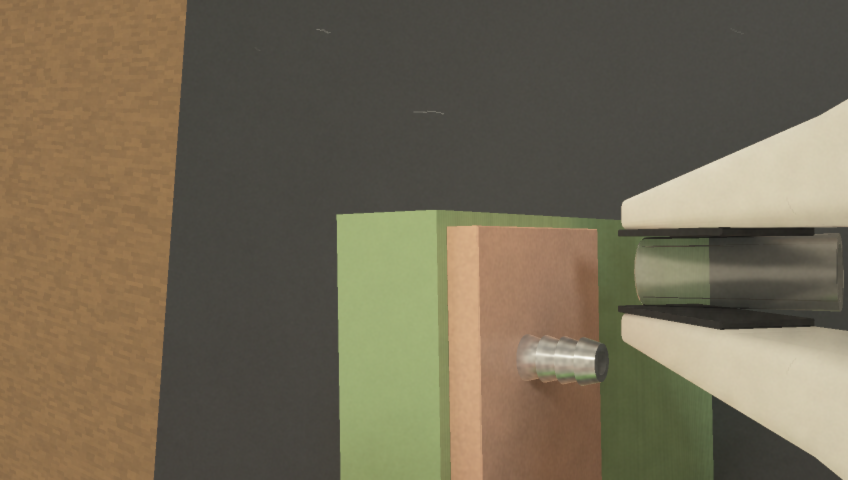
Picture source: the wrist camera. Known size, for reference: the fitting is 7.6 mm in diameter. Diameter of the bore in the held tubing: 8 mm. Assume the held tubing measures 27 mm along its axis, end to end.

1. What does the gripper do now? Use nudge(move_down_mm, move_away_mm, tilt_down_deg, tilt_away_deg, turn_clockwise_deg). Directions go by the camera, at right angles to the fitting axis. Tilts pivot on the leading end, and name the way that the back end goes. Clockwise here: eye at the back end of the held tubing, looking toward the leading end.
nudge(14.2, -3.1, 0, -2, 0)
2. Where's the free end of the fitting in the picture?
(601, 362)
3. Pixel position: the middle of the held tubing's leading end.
(644, 271)
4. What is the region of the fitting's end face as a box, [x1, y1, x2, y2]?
[594, 343, 608, 382]
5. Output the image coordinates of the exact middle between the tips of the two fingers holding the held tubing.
(657, 270)
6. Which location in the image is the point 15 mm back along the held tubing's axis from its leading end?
(747, 272)
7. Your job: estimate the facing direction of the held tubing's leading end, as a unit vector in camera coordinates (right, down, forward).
[-0.84, 0.02, 0.54]
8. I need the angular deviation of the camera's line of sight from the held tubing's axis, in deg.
73
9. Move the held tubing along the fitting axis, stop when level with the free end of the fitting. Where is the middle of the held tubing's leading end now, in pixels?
(610, 271)
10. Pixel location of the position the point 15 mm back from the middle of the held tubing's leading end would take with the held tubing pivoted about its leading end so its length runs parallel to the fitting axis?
(746, 272)
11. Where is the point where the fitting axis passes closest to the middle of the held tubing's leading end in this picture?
(636, 365)
